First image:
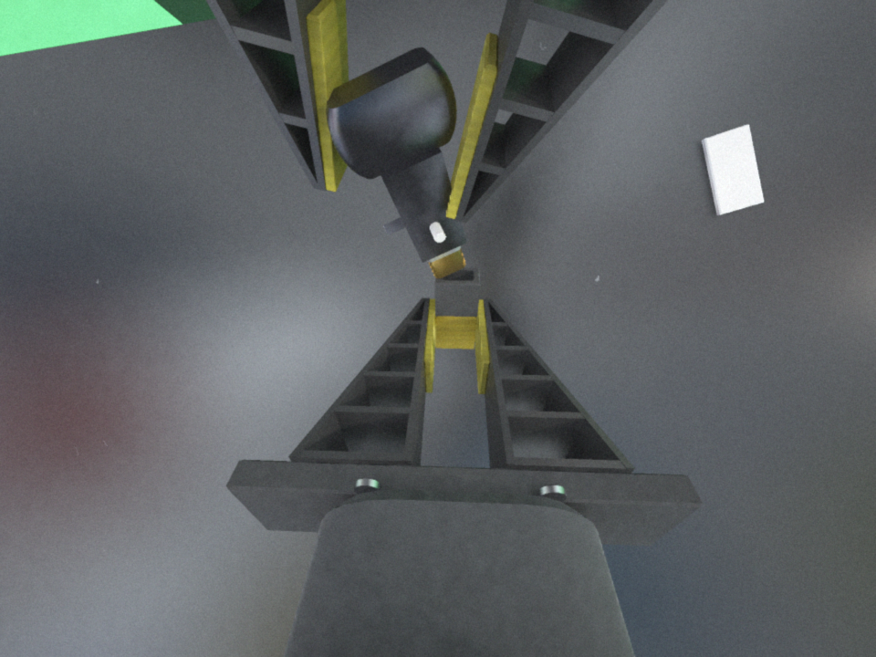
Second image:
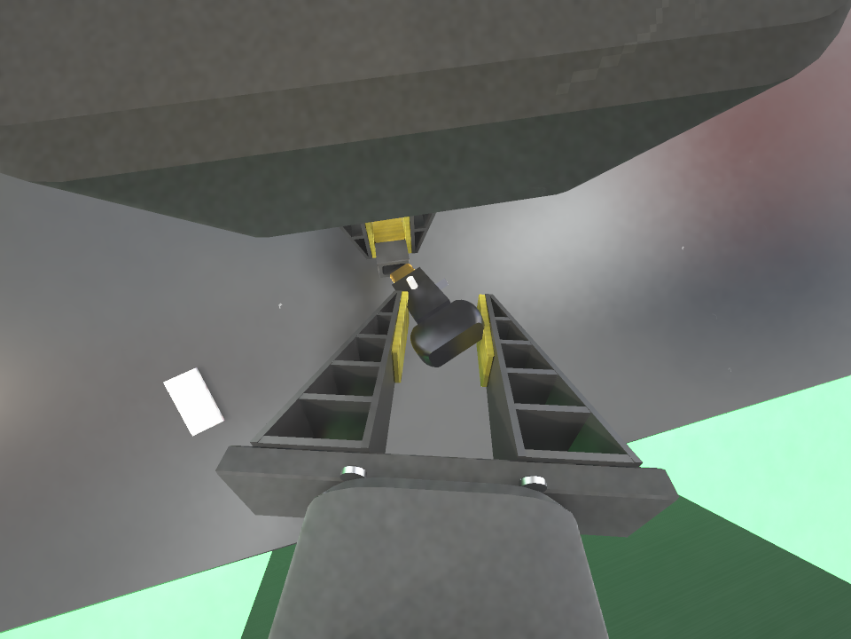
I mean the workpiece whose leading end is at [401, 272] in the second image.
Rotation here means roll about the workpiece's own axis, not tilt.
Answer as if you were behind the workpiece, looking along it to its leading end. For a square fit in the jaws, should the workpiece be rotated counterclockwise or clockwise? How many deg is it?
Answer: 25.6 degrees clockwise
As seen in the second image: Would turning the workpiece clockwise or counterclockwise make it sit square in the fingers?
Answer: clockwise
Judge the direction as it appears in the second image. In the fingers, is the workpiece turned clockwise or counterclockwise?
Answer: counterclockwise
